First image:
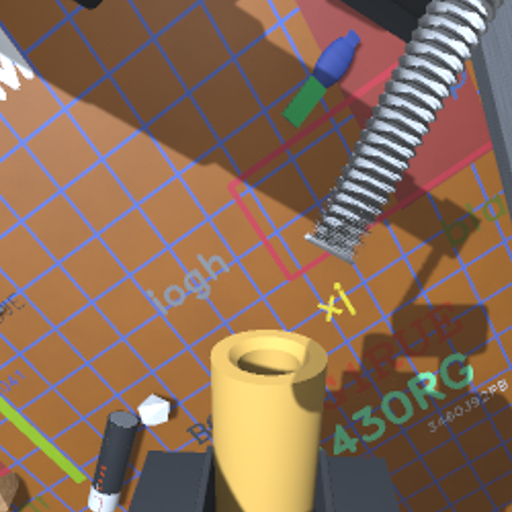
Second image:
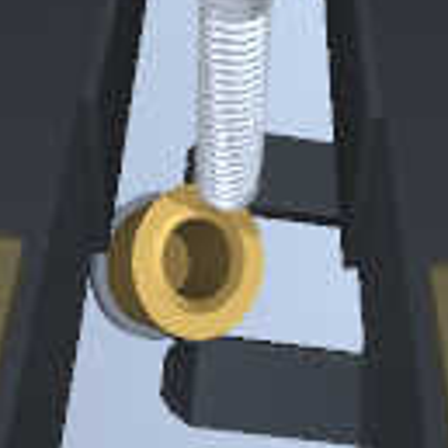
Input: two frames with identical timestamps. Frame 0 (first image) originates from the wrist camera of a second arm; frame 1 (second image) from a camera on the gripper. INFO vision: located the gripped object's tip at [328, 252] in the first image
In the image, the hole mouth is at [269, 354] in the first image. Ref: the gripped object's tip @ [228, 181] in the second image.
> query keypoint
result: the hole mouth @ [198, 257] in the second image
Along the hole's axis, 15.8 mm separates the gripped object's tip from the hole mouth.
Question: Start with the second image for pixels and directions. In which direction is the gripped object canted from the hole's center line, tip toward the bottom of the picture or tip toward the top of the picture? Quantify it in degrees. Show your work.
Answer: Tip at [228, 181]
20 mm back along its center line: [232, 71]
If it were straight, that would be at [269, 163]
The difference has a component of 94.3 px toward the top of the picture
At about 10.14 px/mm, that's 94.3 / 10.14 = 9.3 mm
Its rear end leans asin(9.3 / 20) = 28° that way, so its tip points toward the bottom of the picture
Answer: 28° down
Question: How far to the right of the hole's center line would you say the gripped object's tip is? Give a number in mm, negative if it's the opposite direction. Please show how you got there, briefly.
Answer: Tip at [228, 181], hole at [198, 257]
Gap along the axis ≈ 15.8 mm
Pushed straight in, it lands at [202, 192]
Its miss has a component of 3.6 px to the right
Scale that way ≈ 7.32 px/mm
Offset = 3.6 / 7.32 = 0.5 mm
Answer: 0.5
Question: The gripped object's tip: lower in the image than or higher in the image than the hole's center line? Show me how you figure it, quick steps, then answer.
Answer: Tip at [228, 181], hole at [198, 257]
Gap along the axis ≈ 15.8 mm
Pushed straight in, it lands at [202, 192]
Its miss has a component of 65.7 px toward the top of the picture
Scale that way ≈ 8.59 px/mm
Offset = 65.7 / 8.59 = 7.6 mm
Answer: higher
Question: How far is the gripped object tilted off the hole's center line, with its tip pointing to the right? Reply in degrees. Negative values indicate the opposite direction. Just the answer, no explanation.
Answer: 9
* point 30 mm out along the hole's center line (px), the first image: [275, 137]
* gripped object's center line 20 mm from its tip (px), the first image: [407, 108]
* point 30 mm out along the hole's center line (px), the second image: [253, 250]
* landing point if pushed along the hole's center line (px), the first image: [319, 355]
